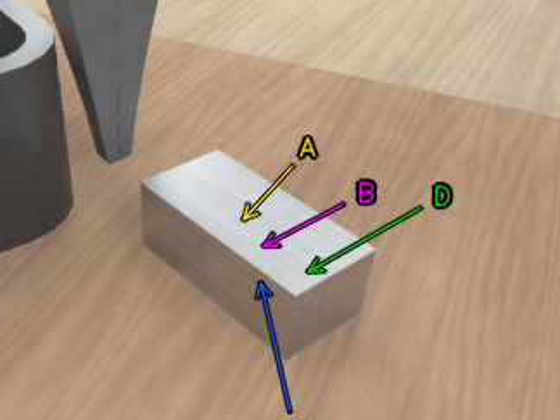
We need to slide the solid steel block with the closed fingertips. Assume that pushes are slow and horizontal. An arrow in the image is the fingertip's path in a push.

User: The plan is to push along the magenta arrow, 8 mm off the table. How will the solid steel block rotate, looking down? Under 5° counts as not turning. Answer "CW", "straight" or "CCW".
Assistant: straight
